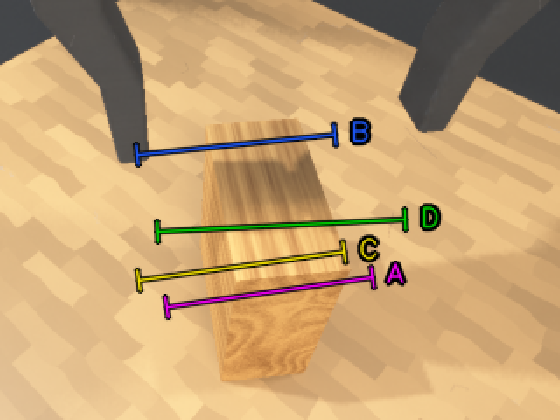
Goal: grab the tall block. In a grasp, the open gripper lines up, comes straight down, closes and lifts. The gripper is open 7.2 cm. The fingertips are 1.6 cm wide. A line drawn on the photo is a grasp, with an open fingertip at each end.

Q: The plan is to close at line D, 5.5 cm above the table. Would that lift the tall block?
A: Yes
